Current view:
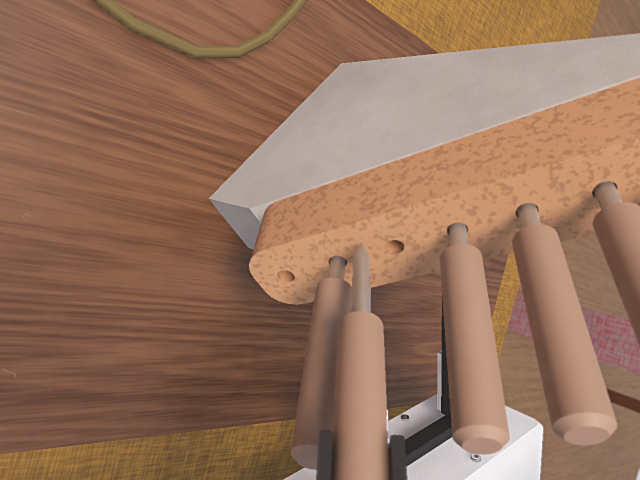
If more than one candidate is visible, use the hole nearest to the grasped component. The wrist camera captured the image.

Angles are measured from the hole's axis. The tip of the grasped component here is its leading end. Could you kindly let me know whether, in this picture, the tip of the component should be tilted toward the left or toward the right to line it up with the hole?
The tip should be tilted toward the right.

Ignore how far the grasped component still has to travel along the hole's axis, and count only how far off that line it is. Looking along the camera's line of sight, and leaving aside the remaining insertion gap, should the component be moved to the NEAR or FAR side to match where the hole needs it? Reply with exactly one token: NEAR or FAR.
FAR

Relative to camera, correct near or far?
Far

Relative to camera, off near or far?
Near

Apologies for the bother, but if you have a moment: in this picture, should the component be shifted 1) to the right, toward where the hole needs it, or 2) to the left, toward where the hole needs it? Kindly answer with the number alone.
1

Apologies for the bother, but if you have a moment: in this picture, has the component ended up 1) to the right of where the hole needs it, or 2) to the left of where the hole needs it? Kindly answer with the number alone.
2

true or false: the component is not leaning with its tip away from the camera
false
